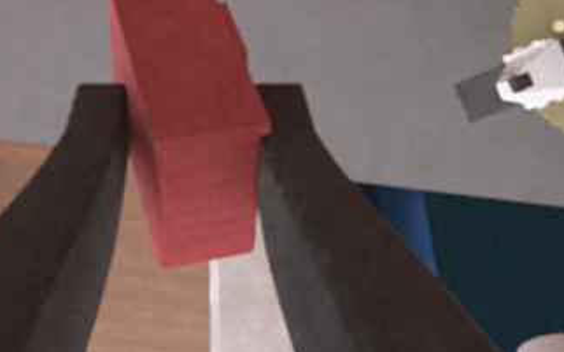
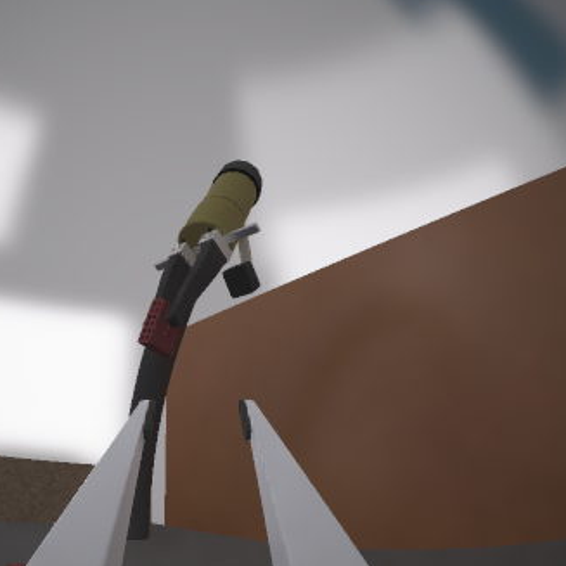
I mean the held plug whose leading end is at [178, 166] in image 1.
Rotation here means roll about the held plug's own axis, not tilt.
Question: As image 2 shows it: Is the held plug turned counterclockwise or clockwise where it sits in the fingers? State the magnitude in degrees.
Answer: clockwise, 13 degrees
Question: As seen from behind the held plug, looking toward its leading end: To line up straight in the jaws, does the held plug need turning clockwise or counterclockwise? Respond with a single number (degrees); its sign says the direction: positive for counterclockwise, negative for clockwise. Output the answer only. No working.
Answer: -13
